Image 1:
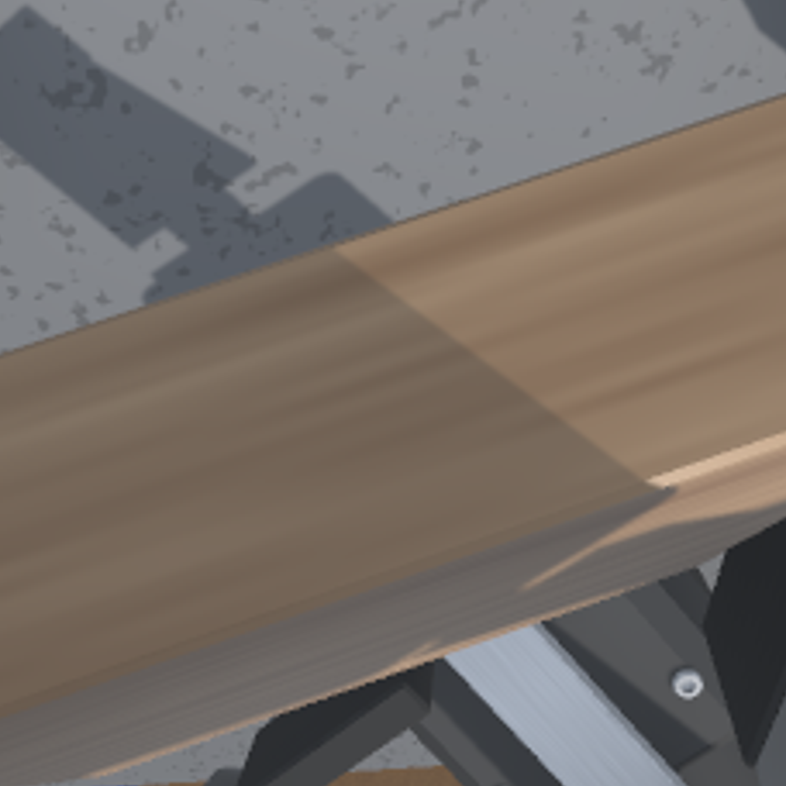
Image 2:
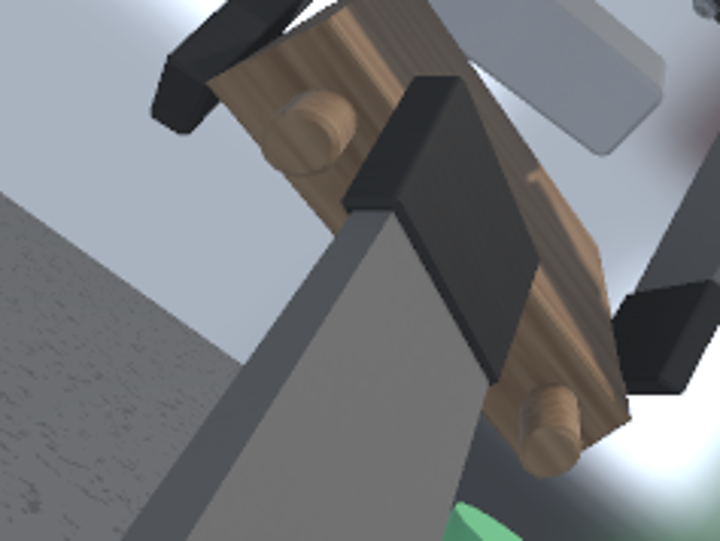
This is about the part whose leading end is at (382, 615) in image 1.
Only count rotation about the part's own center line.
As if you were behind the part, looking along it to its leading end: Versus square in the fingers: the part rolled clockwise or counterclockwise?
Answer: Counterclockwise
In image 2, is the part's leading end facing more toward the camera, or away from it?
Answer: Toward
